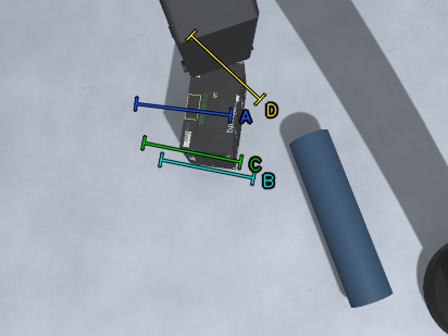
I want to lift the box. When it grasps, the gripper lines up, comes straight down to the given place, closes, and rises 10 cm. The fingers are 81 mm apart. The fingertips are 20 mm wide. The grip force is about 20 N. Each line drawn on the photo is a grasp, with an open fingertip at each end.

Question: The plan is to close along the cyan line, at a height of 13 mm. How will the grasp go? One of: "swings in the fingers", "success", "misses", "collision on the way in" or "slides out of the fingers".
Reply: success
